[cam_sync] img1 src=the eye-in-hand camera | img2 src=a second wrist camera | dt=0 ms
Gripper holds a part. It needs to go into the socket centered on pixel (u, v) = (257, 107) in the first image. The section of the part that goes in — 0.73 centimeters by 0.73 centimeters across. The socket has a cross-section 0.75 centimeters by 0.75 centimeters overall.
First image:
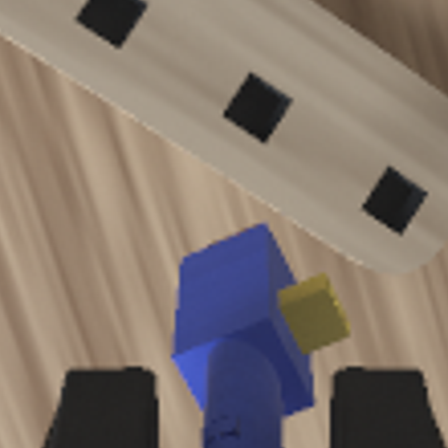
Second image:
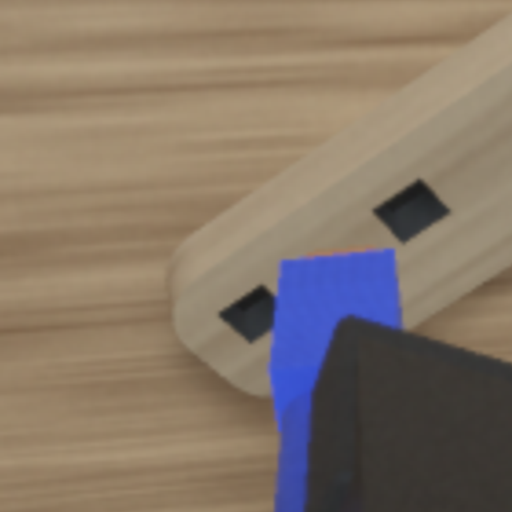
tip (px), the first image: (244, 257)
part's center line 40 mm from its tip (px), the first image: (244, 432)
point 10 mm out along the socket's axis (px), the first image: (275, 110)
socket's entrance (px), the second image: (411, 211)
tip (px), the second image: (344, 278)
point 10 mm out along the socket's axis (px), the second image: (429, 265)
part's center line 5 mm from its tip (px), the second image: (344, 298)
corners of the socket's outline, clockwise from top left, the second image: (370, 210), (420, 177), (452, 212), (403, 244)
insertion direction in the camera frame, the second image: [-0.20, -0.75, 0.64]
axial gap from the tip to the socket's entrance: 25 mm
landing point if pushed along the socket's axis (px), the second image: (303, 135)
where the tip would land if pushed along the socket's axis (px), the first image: (204, 233)
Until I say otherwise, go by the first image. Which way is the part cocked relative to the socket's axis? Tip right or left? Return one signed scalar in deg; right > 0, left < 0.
12
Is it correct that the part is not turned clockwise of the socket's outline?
No
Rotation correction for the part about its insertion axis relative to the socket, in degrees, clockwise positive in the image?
-29
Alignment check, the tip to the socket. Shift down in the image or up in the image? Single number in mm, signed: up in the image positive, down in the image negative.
17
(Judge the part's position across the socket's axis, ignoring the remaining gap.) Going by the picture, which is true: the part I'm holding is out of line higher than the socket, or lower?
lower
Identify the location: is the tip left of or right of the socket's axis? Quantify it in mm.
left, 8 mm
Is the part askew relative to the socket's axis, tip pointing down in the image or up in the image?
up
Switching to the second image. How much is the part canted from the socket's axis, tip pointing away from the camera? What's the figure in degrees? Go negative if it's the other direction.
20
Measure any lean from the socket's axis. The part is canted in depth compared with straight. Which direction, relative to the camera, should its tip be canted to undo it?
Toward the camera
